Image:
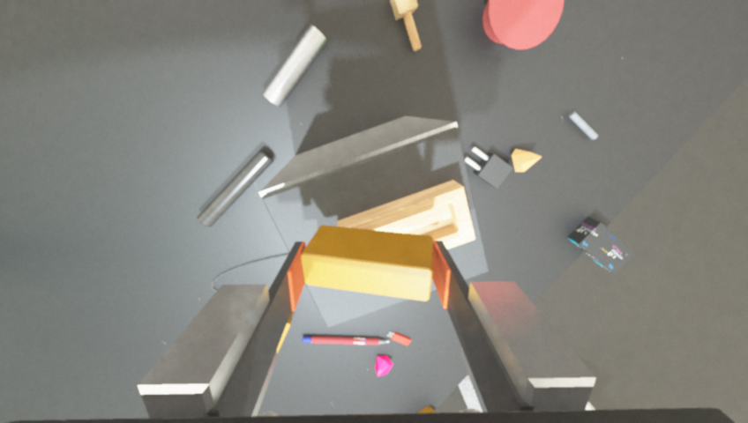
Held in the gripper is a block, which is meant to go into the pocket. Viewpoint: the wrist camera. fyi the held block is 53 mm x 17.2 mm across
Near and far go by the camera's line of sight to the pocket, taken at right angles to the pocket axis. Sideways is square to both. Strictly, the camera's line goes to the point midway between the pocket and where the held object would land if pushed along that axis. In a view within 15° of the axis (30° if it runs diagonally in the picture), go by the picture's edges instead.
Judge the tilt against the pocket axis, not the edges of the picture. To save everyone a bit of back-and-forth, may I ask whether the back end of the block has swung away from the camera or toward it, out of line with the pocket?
Away
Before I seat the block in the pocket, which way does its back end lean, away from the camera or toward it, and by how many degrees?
Away from the camera, by 3 degrees.
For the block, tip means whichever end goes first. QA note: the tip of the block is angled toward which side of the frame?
Right
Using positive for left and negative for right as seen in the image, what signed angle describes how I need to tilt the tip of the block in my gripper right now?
20°
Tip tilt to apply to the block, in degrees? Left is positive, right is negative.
+20°
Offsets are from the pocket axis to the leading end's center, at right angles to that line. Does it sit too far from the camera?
No.
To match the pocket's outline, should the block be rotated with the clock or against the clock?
against
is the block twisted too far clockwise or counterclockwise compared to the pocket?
clockwise
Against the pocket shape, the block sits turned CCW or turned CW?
CW
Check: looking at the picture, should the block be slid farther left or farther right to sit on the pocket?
Farther right
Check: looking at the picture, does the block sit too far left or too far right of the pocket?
Too far left
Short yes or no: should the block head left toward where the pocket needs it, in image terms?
No
